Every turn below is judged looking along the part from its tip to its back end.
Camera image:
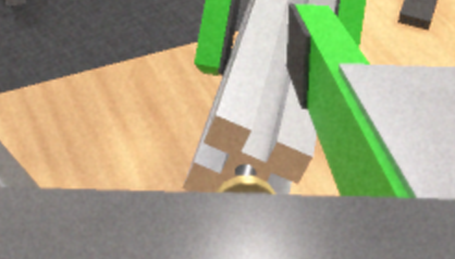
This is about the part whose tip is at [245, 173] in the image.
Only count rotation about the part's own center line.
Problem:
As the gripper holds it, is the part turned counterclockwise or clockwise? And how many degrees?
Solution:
clockwise, 16 deg
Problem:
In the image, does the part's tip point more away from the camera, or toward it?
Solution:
toward
